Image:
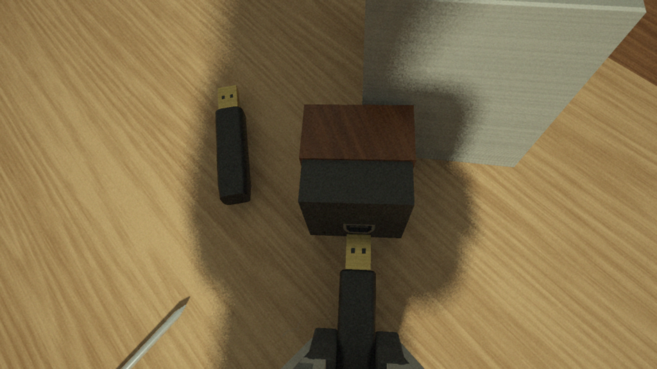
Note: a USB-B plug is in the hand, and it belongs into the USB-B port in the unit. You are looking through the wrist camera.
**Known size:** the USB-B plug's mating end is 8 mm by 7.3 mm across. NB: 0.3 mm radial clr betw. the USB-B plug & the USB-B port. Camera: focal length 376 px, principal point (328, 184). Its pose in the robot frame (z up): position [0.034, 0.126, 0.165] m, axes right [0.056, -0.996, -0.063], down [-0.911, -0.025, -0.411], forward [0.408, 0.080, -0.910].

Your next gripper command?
It's lined up and straight, so guide it straight in.
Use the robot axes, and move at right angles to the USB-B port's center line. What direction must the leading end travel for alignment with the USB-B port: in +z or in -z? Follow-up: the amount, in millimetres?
0 mm
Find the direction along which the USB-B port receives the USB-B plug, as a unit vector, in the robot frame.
[1.00, 0.00, 0.00]
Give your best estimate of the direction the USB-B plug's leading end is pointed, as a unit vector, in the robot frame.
[1.00, 0.00, 0.00]
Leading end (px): (358, 237)
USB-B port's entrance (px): (358, 228)
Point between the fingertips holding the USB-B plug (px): (355, 347)
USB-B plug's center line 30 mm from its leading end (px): (356, 331)
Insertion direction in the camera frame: [0.06, -0.91, 0.41]
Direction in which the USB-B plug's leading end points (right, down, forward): [0.06, -0.91, 0.41]
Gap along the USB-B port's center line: 3 mm
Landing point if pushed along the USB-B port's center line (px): (358, 228)
